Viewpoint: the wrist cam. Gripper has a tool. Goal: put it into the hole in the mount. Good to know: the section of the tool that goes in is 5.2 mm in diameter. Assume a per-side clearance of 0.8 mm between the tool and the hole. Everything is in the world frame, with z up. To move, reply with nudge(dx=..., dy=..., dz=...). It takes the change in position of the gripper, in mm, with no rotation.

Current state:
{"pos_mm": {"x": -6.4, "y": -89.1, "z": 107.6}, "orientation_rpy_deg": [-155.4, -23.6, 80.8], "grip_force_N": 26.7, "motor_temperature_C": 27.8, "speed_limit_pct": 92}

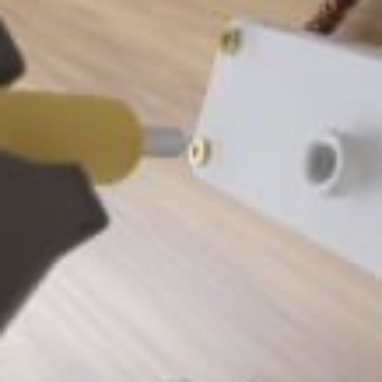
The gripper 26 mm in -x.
nudge(dx=-26.0, dy=0.0, dz=0.0)
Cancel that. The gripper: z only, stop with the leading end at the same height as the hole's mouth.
nudge(dx=0.0, dy=0.0, dz=-26.1)
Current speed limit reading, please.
92%
